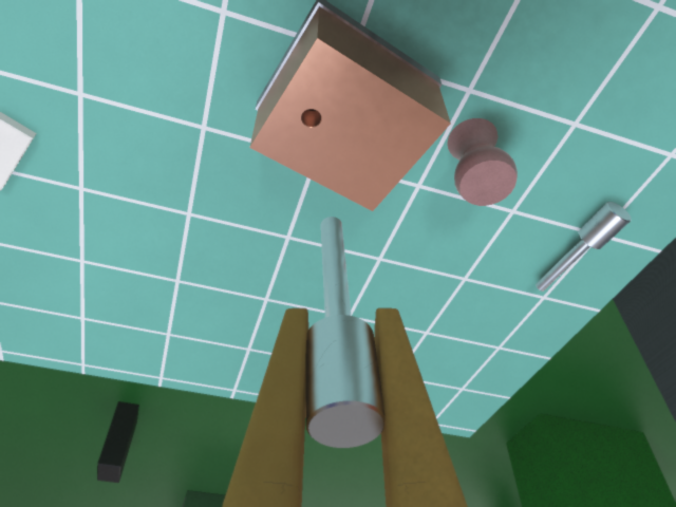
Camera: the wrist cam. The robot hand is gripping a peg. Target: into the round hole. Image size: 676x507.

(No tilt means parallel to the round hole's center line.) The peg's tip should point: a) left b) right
b

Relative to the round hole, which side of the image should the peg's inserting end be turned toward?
Right

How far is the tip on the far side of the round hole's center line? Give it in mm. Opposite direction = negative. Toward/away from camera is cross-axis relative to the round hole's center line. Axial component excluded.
-5.8

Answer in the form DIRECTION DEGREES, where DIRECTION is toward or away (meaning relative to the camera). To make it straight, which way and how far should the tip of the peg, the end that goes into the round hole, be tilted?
toward 4.8

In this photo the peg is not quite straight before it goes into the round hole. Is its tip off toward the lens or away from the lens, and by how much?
Away from the lens, 4.8°

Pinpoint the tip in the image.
(331, 225)

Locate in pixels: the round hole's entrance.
(311, 118)

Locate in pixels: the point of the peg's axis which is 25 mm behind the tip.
(335, 282)

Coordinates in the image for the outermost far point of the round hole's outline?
(311, 127)

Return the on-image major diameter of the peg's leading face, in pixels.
22 px

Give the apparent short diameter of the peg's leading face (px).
17 px

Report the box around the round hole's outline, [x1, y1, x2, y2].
[301, 109, 321, 127]

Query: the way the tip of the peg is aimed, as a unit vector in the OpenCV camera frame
[-0.05, -0.62, 0.78]

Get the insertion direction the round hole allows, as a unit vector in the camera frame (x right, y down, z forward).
[0.00, -0.69, 0.73]

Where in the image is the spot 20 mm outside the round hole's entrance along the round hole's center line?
(309, 145)

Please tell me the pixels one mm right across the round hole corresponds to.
2.5

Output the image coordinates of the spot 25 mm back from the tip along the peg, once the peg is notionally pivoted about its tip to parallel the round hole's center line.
(331, 288)

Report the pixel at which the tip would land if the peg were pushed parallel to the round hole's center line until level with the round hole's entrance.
(332, 106)

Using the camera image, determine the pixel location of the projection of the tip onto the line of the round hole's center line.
(303, 239)
